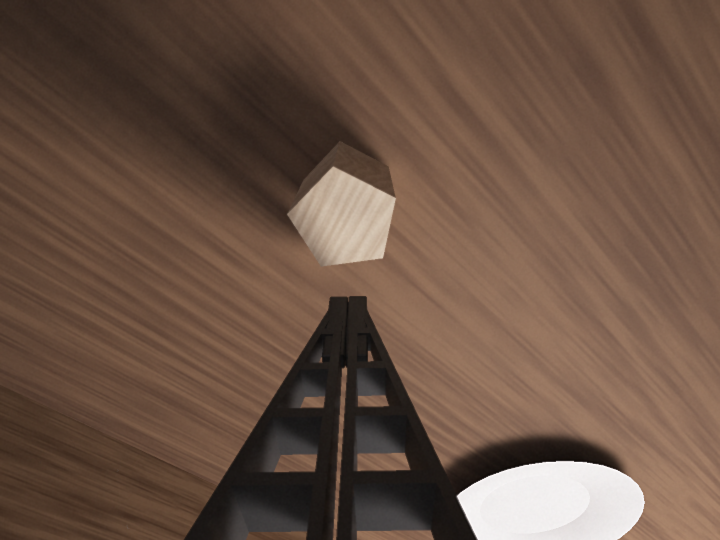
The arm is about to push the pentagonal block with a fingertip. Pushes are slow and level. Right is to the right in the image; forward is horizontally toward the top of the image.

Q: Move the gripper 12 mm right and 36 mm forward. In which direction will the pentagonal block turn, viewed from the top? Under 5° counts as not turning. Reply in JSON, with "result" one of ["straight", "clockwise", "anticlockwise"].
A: {"result": "anticlockwise"}

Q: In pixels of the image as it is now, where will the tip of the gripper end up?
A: (376, 231)

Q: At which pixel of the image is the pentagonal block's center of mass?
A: (346, 202)

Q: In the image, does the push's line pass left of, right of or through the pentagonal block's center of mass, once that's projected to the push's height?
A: Right of it
